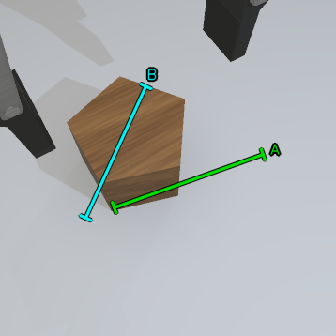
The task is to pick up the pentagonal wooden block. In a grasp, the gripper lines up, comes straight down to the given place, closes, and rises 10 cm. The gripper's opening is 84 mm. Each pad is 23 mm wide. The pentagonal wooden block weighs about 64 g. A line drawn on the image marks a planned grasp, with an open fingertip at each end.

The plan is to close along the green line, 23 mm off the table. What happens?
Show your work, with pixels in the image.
Open fingertips: (114, 207) and (263, 154)
Way in: a finger hits the pentagonal wooden block at (102, 173).
Answer: A finger hits the pentagonal wooden block on the way in.
